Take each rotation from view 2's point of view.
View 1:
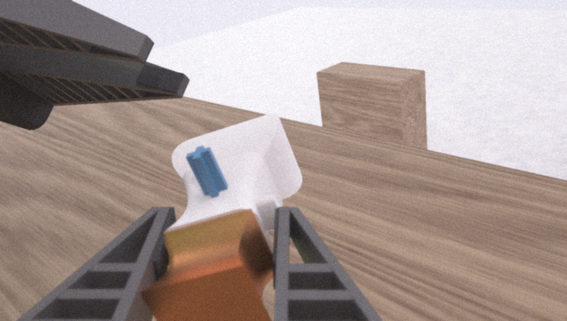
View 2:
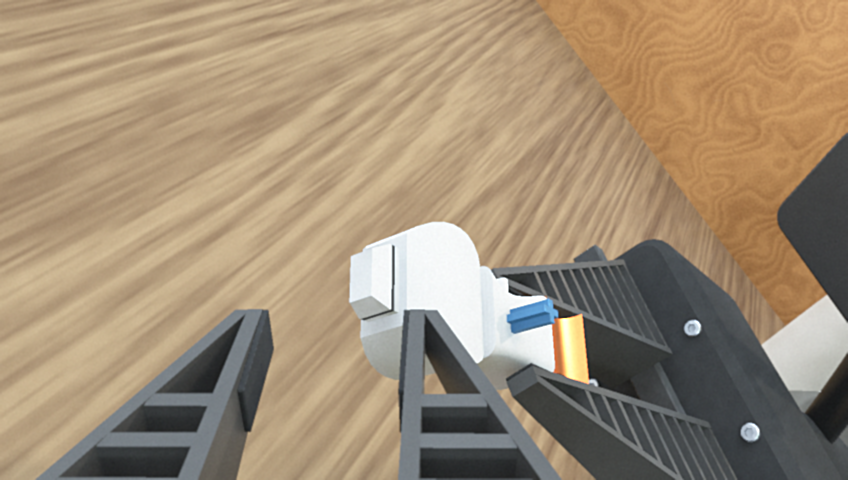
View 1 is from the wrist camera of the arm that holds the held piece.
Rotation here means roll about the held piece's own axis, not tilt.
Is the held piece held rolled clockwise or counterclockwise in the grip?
Clockwise
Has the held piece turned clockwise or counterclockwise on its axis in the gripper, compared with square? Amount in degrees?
Clockwise, 19°
